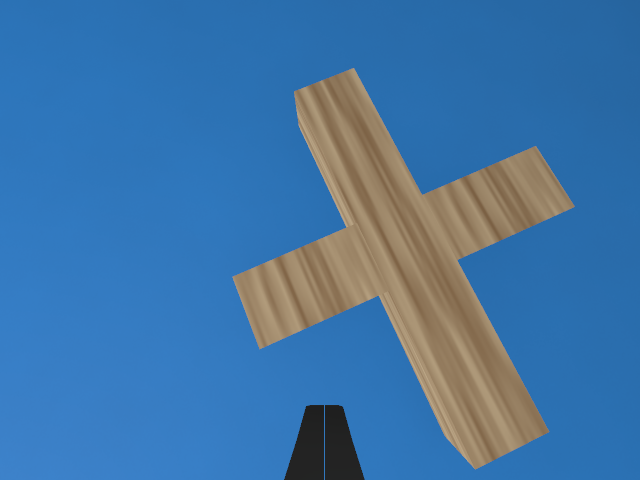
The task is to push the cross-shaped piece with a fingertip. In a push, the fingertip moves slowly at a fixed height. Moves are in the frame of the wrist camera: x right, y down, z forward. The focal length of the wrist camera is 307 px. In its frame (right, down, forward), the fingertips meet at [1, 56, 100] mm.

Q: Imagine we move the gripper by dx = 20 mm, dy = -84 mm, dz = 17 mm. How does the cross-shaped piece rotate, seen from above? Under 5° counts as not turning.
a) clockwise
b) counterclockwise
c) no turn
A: a

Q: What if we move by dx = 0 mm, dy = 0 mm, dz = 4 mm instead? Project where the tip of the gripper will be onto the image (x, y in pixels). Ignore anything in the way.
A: [324, 405]

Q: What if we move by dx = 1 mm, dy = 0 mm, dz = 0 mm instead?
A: [327, 412]

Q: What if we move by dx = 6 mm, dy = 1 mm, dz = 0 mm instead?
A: [344, 414]
